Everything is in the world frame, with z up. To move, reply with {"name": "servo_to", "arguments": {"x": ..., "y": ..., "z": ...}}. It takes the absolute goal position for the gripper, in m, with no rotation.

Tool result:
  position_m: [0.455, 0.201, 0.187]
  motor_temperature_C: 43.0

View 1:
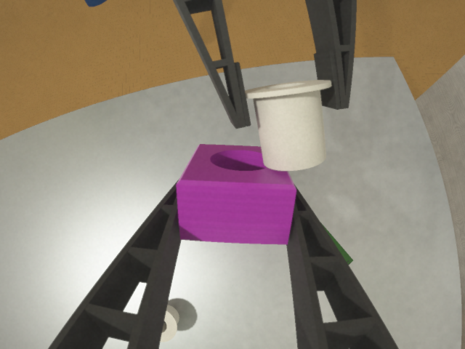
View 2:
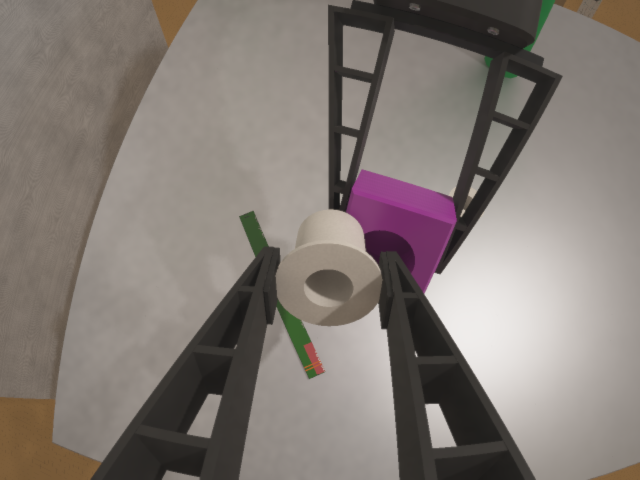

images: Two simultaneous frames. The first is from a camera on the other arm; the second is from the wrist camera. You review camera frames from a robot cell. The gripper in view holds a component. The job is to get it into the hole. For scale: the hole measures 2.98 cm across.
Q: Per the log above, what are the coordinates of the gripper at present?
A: [0.455, 0.201, 0.187]
